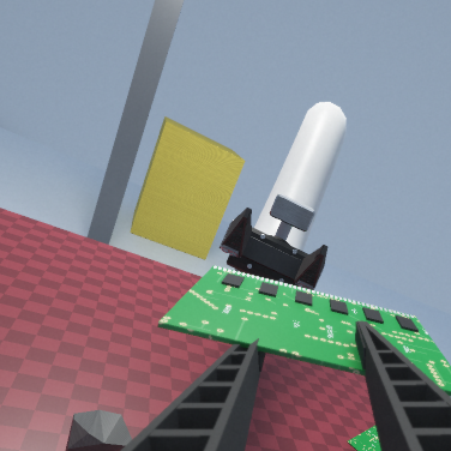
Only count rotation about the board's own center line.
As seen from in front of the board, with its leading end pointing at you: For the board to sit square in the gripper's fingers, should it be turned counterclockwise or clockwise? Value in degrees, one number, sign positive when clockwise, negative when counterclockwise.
15.2
